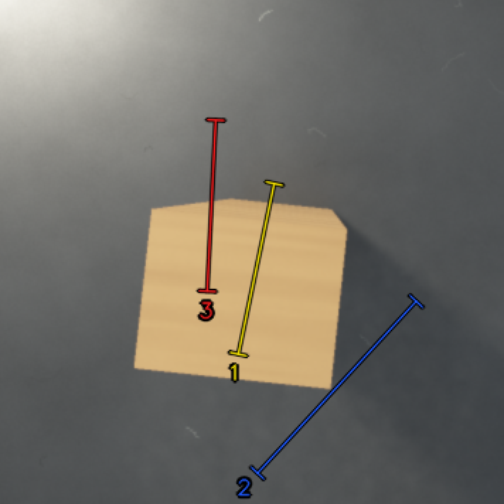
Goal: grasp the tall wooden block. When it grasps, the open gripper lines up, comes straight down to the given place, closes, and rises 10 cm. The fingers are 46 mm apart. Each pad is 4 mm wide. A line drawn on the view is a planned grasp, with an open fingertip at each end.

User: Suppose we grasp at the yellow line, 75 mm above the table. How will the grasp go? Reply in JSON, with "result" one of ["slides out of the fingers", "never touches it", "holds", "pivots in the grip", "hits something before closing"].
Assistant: {"result": "holds"}
